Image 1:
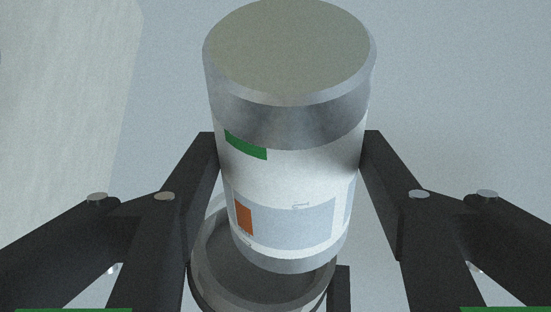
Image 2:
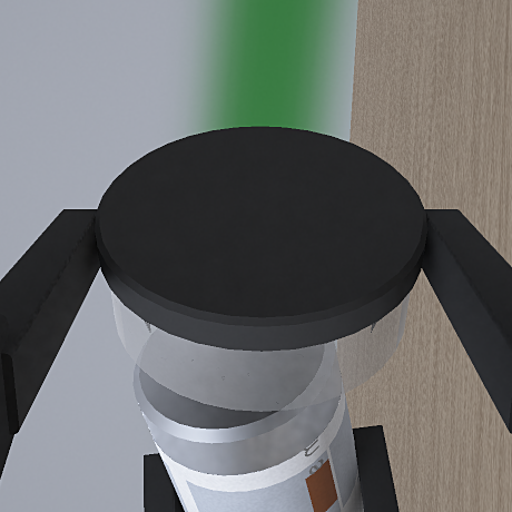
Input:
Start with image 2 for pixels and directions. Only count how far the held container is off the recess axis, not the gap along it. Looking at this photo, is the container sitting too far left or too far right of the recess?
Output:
It's sitting too far left.
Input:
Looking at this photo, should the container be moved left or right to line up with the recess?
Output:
It should be moved right.
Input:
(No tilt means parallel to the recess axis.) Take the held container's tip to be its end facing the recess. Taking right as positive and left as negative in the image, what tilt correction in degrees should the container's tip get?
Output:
11°
